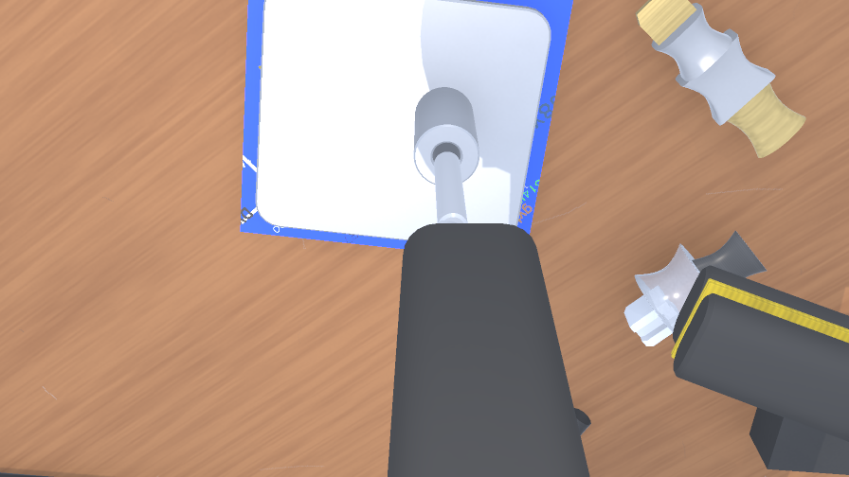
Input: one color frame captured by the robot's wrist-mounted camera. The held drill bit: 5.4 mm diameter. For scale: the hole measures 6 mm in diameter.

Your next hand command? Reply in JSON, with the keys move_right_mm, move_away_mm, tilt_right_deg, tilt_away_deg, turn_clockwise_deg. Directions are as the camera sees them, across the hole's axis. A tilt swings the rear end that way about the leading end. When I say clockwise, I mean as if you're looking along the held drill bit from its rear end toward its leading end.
{"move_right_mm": 0.0, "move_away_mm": 0.0, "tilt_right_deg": -1, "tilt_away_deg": 0, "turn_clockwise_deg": 0}
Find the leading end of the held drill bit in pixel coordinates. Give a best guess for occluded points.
[446, 163]
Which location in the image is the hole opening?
[446, 156]
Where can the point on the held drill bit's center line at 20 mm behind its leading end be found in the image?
[450, 200]
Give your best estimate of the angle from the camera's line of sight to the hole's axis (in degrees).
20
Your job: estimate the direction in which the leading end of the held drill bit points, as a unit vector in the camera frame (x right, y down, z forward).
[-0.01, -0.43, 0.90]
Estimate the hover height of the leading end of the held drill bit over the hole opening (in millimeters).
3.8
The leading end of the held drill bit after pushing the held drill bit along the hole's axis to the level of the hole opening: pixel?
[446, 156]
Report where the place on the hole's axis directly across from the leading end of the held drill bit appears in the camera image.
[447, 162]
